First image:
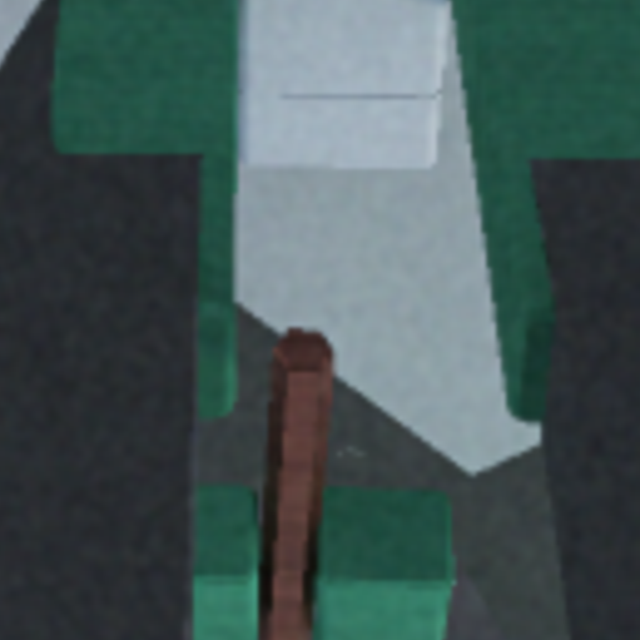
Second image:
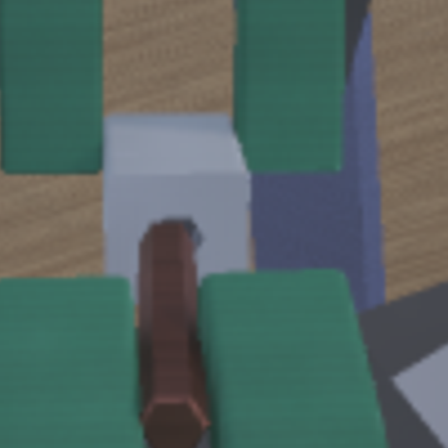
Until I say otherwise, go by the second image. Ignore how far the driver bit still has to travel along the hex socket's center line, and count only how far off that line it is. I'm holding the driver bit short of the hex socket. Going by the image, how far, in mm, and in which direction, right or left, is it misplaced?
1 mm, left
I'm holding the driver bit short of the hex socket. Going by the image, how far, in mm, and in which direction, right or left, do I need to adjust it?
1 mm, right
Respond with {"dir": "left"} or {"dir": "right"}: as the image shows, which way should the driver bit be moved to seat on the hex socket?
{"dir": "right"}
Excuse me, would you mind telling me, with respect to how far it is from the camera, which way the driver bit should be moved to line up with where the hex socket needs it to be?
Farther from the camera
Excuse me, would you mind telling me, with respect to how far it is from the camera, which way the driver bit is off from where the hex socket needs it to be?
Too near the camera
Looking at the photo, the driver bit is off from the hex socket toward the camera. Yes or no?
Yes
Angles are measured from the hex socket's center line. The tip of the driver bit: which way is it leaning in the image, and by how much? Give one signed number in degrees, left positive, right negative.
-1.7°
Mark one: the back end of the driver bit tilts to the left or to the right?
left
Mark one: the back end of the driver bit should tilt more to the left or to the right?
right
